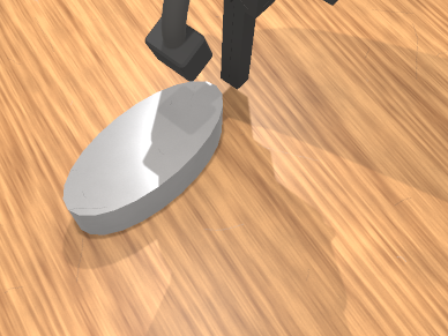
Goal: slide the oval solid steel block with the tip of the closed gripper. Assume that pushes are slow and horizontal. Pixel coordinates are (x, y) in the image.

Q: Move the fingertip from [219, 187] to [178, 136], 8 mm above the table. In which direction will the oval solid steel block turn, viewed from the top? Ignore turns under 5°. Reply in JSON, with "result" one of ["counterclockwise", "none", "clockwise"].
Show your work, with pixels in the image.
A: In the image, it goes mostly up.
The center of mass is at [149, 156]. Projected to the push's height, it's at [150, 162].
The push's line passes right of the center of mass.
Pushing up, right of the center of mass, turns it counterclockwise.
Answer: {"result": "counterclockwise"}
